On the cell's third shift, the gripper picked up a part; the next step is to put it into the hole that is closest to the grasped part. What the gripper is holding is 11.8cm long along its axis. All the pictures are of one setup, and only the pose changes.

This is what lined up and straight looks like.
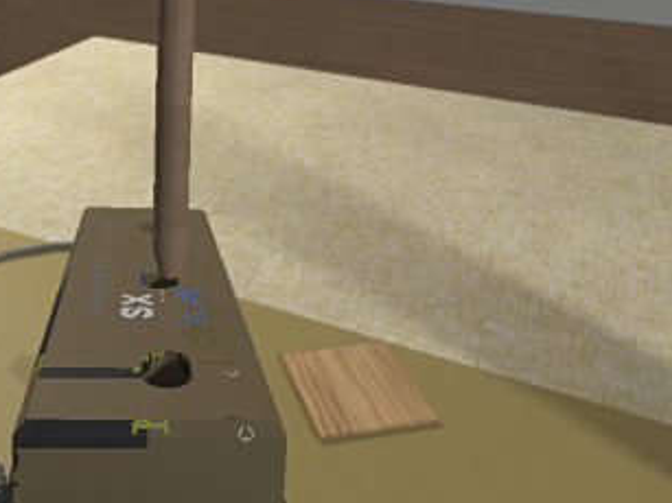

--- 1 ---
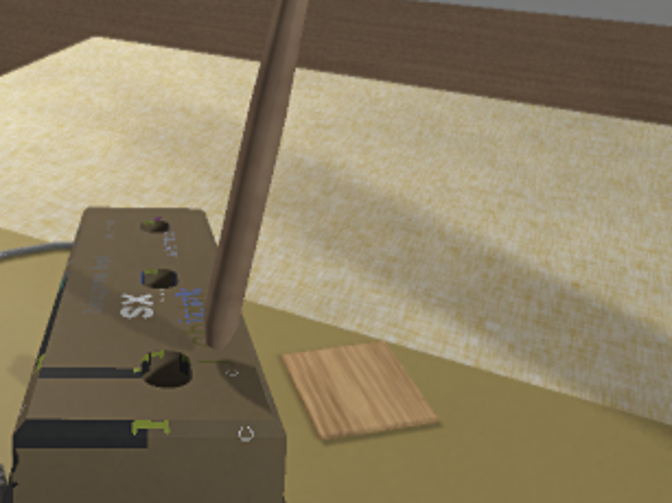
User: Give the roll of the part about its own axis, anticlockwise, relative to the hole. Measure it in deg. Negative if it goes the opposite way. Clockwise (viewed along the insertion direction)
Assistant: -1

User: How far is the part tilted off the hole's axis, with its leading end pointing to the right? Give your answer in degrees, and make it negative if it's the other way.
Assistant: -10

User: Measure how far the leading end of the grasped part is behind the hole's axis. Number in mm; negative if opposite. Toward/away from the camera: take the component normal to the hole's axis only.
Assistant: 3.9

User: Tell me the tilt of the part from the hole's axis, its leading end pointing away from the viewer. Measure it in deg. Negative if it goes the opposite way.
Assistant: -2

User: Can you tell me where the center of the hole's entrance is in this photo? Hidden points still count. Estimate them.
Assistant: [166, 368]

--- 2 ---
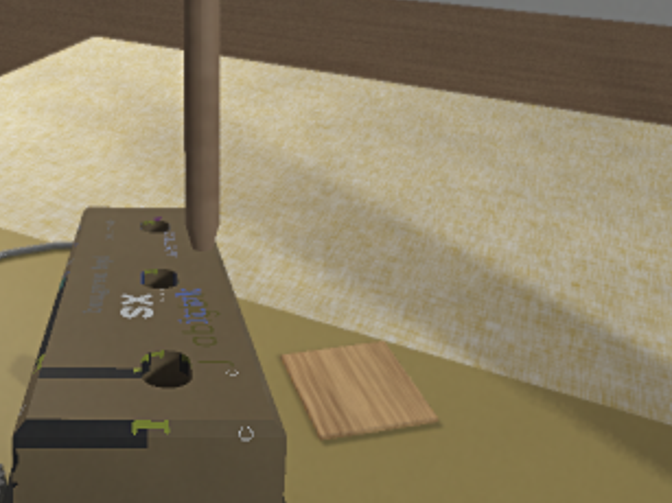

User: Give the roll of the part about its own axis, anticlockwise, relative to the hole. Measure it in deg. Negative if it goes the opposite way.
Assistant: -5

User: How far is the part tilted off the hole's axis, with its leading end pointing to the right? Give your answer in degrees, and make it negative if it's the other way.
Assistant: 2

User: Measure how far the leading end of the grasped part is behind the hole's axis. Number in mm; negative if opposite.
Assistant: 0.3

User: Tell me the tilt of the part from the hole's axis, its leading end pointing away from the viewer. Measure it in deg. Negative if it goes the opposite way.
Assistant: 2

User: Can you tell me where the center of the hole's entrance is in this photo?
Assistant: [166, 368]

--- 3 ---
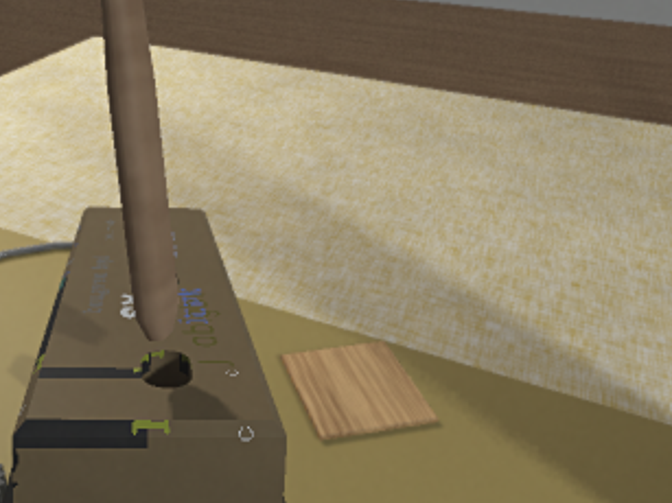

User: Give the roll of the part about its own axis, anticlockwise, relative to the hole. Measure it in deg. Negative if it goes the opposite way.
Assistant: -25

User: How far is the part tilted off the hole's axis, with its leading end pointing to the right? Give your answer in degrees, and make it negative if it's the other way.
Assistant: 7

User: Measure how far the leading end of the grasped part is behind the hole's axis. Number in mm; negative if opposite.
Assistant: -1.1

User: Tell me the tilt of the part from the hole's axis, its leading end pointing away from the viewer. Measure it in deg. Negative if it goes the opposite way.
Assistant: 0

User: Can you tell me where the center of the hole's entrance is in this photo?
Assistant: [166, 368]

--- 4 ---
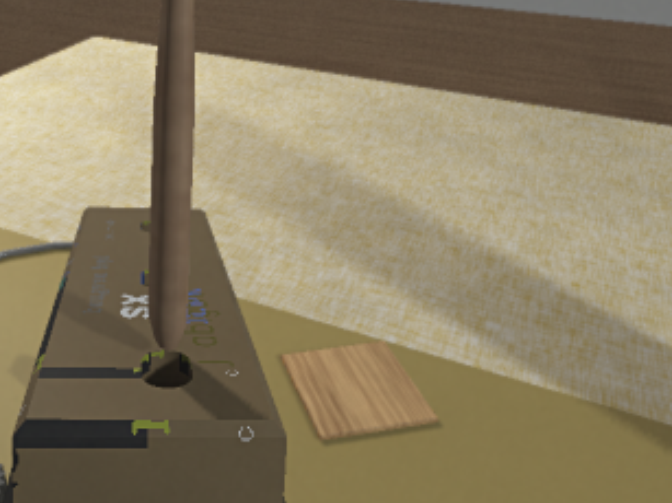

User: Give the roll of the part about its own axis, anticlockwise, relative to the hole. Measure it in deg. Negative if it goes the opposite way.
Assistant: 14

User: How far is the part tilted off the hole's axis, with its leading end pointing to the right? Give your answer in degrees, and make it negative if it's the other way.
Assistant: 0

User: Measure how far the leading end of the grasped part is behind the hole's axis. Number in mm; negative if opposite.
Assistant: 4.1

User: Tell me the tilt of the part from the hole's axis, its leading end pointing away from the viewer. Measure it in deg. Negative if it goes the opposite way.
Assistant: 0

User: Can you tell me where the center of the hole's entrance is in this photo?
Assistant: [166, 368]

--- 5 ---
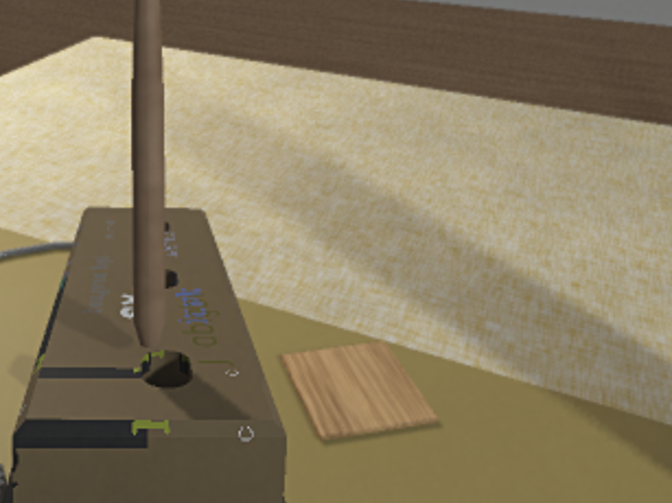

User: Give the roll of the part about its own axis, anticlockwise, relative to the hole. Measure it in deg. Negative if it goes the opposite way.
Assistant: -1

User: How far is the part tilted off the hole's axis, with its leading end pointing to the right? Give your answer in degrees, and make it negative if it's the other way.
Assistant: 2

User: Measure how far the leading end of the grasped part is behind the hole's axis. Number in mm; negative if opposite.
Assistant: 3.8

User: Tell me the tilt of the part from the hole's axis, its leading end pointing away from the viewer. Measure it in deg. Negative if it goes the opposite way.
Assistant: -5

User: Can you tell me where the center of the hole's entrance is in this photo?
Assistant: [166, 368]

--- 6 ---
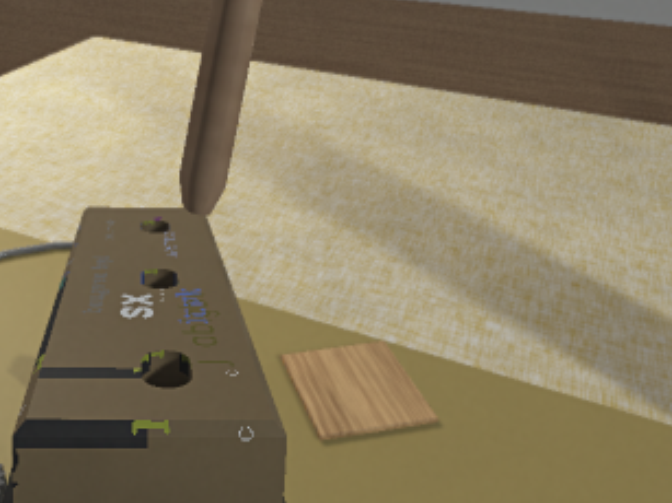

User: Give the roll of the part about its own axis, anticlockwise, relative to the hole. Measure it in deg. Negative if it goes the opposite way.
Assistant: 11

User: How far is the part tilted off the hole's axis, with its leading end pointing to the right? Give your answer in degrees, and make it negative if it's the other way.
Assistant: -9

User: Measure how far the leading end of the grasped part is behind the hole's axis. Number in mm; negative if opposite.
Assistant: -9.4

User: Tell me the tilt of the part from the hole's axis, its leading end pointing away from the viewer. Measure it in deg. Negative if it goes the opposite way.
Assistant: -3

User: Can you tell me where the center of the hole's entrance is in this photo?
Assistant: [166, 368]

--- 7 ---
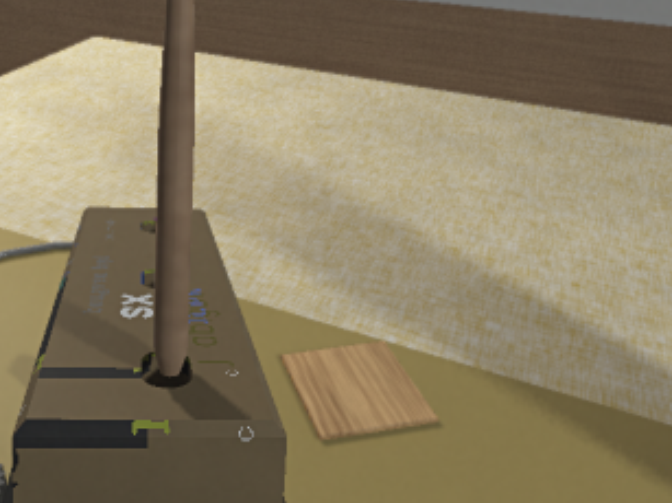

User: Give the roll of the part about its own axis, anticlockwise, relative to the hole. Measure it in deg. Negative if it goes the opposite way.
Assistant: 0

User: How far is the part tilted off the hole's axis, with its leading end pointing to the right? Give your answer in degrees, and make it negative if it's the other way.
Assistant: 0

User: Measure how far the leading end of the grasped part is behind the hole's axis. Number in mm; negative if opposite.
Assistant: -1.2

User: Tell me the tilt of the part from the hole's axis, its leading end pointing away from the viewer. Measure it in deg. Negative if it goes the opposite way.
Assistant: 0

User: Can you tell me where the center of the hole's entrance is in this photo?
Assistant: [166, 368]
